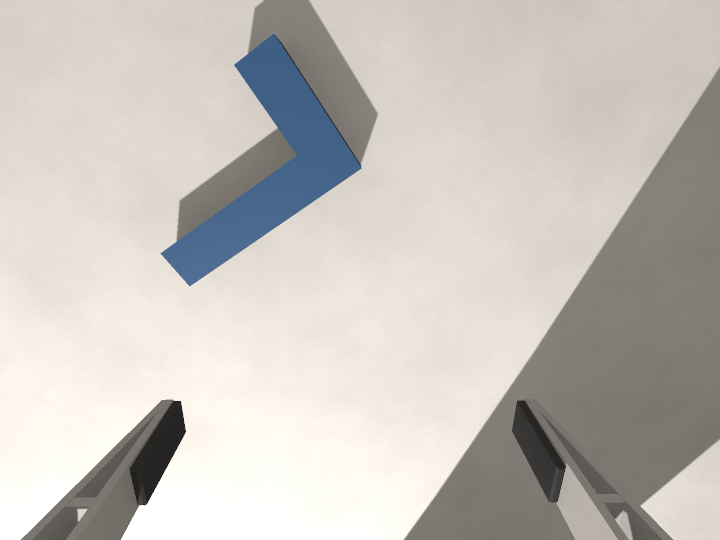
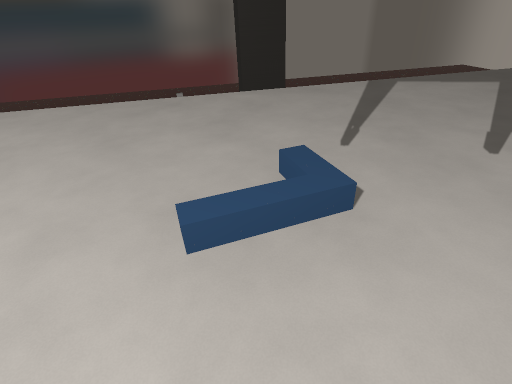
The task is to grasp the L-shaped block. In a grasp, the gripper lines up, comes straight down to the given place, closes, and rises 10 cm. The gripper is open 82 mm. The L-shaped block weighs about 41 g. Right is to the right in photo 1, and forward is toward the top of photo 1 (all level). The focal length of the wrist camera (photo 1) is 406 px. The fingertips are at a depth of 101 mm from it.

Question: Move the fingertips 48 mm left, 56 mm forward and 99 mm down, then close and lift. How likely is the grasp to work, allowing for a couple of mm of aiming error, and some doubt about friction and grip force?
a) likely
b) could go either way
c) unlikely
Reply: c
